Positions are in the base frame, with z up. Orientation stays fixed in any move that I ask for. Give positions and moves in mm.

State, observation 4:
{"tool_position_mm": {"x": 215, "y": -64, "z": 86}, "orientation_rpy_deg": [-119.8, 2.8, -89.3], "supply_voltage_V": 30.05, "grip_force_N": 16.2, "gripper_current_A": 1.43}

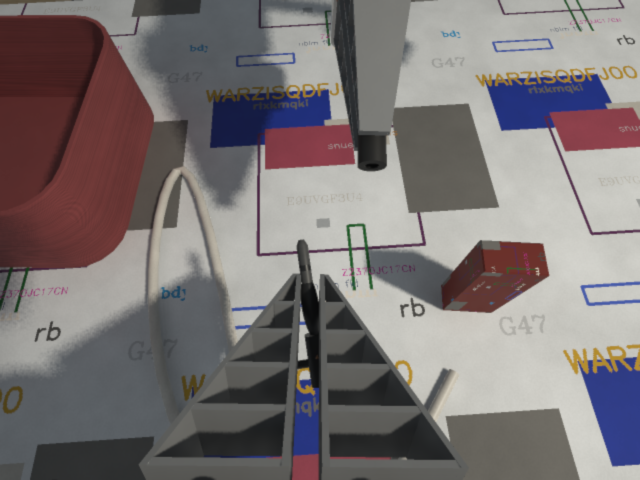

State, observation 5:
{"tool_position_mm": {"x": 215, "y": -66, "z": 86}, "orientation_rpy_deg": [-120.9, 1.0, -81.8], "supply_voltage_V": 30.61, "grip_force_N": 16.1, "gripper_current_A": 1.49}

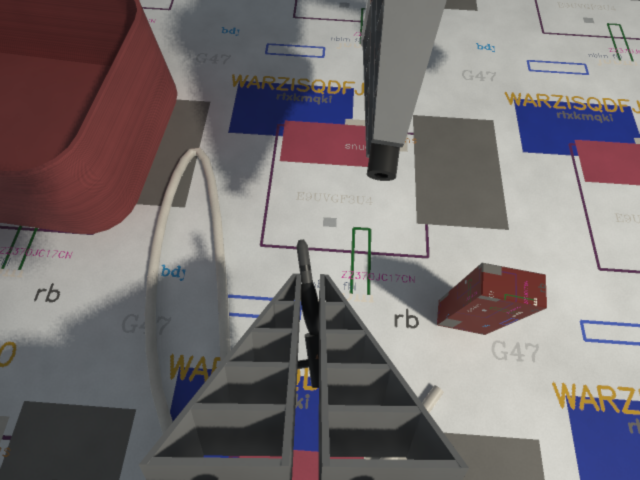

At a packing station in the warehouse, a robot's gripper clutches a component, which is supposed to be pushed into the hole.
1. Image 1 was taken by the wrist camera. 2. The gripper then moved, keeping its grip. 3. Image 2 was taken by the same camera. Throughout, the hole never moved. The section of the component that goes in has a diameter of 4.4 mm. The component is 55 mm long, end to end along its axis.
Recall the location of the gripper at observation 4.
{"x": 215, "y": -64, "z": 86}
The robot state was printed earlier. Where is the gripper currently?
{"x": 215, "y": -66, "z": 86}
